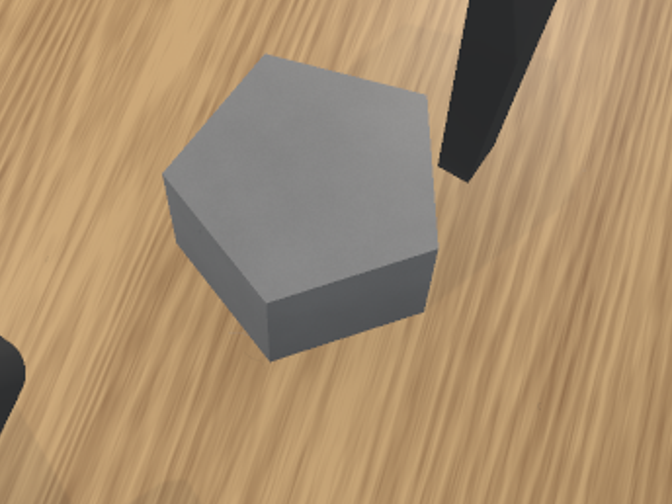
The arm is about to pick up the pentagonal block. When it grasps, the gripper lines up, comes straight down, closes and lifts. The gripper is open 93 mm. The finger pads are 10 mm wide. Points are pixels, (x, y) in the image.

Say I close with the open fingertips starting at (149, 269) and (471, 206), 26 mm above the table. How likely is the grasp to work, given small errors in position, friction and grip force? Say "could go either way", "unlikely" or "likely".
likely
